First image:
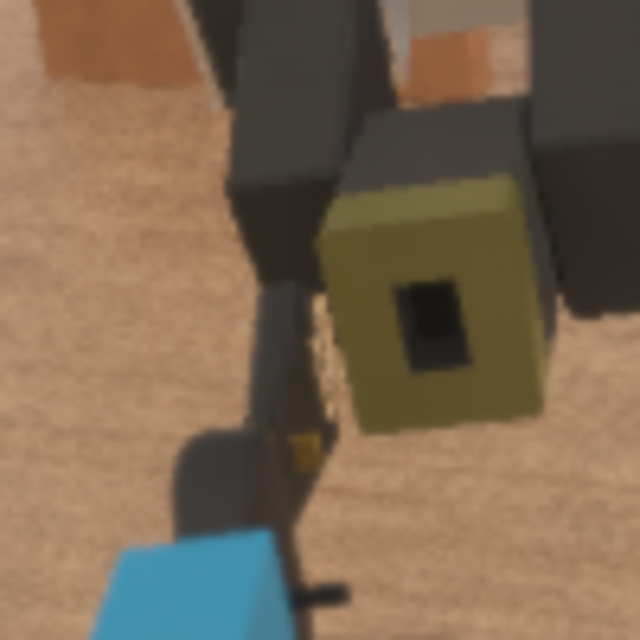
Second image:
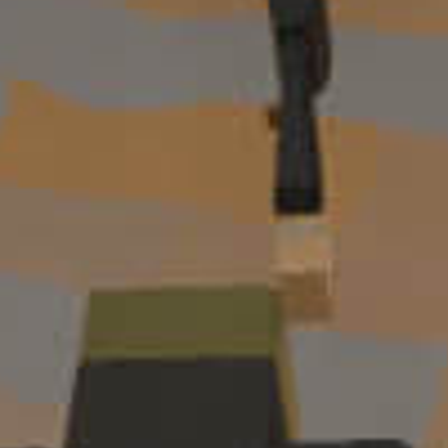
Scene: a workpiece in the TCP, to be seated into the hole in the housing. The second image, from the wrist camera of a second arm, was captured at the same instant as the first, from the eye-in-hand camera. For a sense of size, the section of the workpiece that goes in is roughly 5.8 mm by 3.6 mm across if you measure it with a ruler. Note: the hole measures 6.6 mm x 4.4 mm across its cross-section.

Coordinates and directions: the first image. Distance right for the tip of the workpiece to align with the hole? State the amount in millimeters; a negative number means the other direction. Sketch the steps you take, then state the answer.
Leading end at (306, 337), hole at (432, 326)
Gap along the axis ≈ 4.2 mm
Pushed straight in, it lands at (315, 312)
Its miss has a component of 115.8 px left
Scale that way ≈ 14.68 px/mm
Offset = 115.8 / 14.68 = 7.9 mm
Answer: 7.9
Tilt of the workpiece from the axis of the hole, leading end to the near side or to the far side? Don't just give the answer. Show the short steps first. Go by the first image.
If it were straight, the workpiece would be seen about 26° from end-on
It's seen about 22° from end-on
Its tail end leans 26 - 22 = 4° to the near side, so its leading end points to the far side
Answer: Far side
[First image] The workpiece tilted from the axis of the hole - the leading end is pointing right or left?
Left
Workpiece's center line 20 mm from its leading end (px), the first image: (275, 460)
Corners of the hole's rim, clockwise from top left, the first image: (392, 286), (455, 278), (471, 366), (410, 373)
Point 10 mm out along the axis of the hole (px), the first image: (416, 389)
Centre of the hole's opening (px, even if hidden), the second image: (198, 362)
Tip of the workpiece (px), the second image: (306, 297)
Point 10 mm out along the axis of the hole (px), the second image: (209, 263)
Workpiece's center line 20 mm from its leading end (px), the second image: (300, 110)
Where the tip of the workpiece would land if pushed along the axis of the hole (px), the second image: (304, 339)
